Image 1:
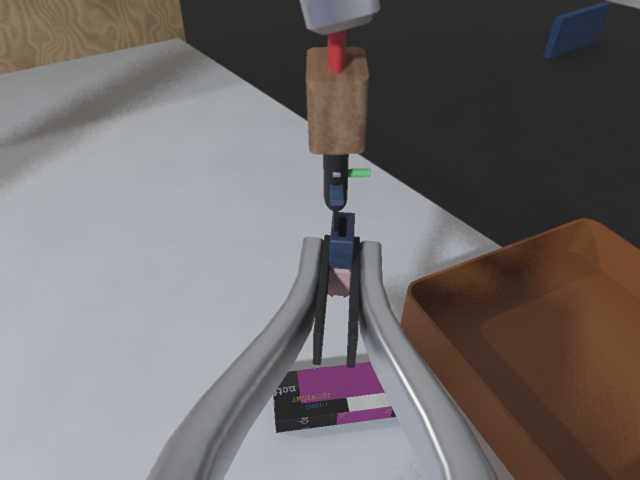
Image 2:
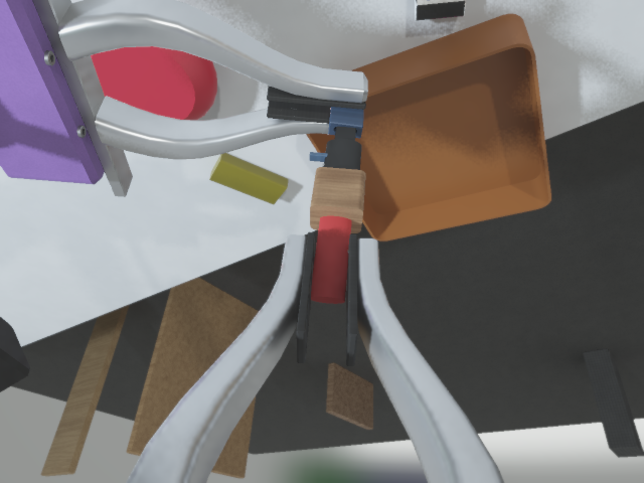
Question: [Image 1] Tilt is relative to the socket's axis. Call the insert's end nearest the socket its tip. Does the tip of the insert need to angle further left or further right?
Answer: Further left

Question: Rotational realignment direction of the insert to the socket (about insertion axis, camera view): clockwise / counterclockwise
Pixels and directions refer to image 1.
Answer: clockwise

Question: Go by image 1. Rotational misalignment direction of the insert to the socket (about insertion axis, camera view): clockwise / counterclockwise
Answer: counterclockwise

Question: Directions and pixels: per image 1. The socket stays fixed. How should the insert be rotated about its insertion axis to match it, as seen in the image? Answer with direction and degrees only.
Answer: clockwise 5 degrees

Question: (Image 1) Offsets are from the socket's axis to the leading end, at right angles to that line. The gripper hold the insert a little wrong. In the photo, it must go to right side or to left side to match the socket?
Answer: Right side

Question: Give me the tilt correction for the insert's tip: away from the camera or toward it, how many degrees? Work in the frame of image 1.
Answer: Toward the camera, 2°

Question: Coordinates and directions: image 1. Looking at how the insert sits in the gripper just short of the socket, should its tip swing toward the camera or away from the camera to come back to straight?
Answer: Its tip should swing 2° toward the camera.
